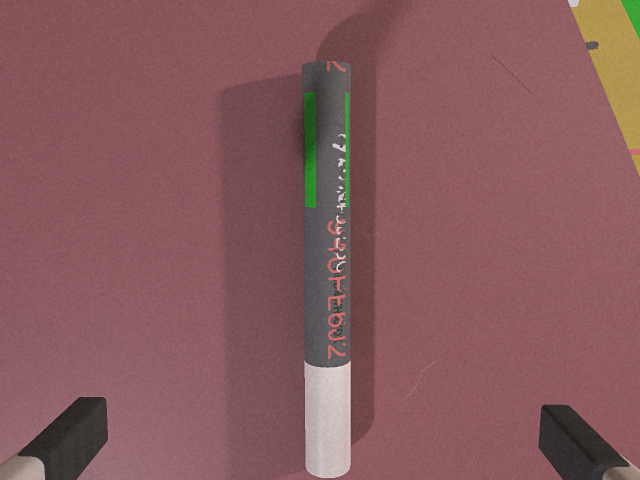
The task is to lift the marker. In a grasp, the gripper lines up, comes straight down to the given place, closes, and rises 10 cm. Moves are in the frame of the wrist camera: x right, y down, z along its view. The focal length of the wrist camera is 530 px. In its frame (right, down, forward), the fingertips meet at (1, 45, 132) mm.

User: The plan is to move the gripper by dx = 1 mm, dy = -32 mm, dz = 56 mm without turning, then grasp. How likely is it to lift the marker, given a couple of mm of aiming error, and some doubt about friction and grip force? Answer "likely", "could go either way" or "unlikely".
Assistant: likely
